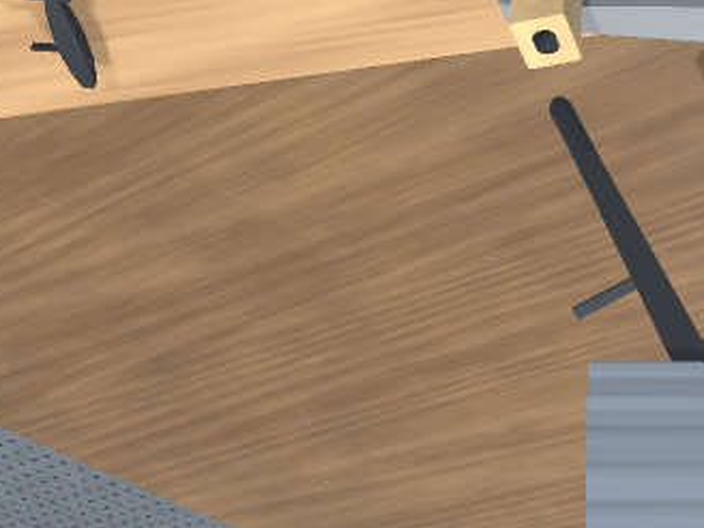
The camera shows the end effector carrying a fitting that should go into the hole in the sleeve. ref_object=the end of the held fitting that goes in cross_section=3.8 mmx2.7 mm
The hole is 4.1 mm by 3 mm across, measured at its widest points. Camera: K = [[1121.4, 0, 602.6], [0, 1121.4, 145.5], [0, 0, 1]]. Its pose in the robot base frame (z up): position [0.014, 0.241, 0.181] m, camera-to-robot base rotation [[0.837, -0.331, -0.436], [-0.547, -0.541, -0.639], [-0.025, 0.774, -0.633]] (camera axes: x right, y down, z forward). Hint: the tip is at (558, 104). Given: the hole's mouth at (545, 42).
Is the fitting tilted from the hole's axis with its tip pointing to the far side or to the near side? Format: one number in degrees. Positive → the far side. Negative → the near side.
6

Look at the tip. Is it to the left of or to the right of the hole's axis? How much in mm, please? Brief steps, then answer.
Tip at (558, 104), hole at (545, 42)
Gap along the axis ≈ 8.3 mm
Pushed straight in, it lands at (560, 54)
Its miss has a component of 14.9 px right
Scale that way ≈ 8.24 px/mm
Offset = 14.9 / 8.24 = 1.8 mm
Answer: 1.8 mm right

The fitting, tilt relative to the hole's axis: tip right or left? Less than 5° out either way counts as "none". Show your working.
Tip at (558, 104)
30 mm back along its center line: (658, 296)
If it were straight, that would be at (550, 326)
The difference has a component of 105.5 px right
At about 9.99 px/mm, that's 105.5 / 9.99 = 10.6 mm
Its tail end leans asin(10.6 / 30) = 21° that way, so its tip points left
Answer: left

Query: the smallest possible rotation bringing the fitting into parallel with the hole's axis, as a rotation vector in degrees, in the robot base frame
[-8, -20, 0]

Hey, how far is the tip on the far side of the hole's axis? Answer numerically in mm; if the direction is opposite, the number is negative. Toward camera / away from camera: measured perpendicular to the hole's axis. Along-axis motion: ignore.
1.9

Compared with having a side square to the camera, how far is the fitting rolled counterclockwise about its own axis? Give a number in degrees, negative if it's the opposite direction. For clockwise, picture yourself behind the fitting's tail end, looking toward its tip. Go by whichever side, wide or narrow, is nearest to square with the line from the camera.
0

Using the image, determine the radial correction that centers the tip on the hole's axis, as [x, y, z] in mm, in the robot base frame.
[-0.3, 2.6, 0.0]

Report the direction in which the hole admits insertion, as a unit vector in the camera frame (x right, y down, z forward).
[0.00, -0.76, 0.64]

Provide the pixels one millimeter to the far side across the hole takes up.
5.9

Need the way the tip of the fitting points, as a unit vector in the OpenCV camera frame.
[-0.36, -0.66, 0.66]
